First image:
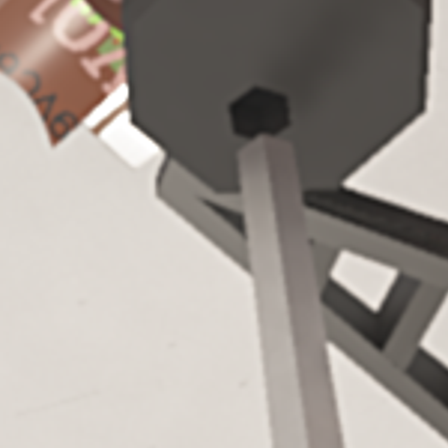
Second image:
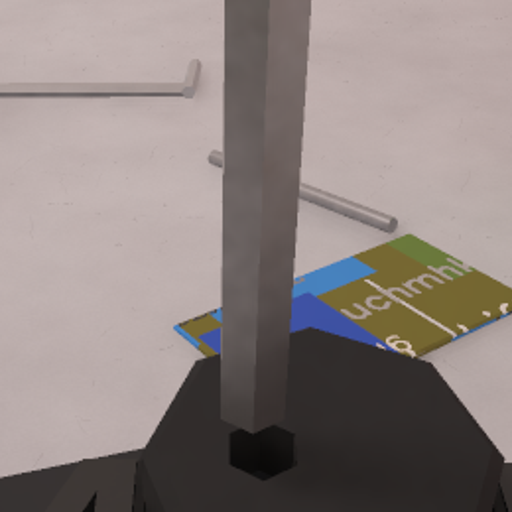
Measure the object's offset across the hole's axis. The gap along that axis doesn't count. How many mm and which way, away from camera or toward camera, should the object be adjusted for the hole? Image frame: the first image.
1 mm toward the camera.
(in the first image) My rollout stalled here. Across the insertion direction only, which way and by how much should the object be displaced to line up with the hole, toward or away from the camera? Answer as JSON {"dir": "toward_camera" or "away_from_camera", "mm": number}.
{"dir": "toward_camera", "mm": 1}
